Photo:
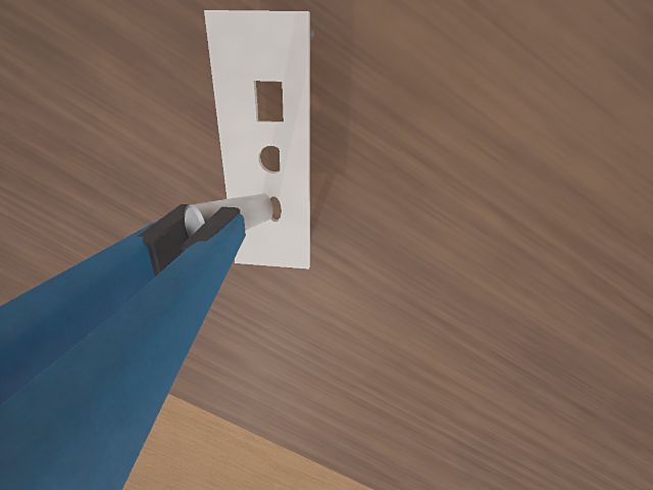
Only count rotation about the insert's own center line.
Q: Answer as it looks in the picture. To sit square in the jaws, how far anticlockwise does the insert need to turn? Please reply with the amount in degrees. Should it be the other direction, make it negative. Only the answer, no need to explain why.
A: -12
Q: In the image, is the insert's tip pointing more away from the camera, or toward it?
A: away
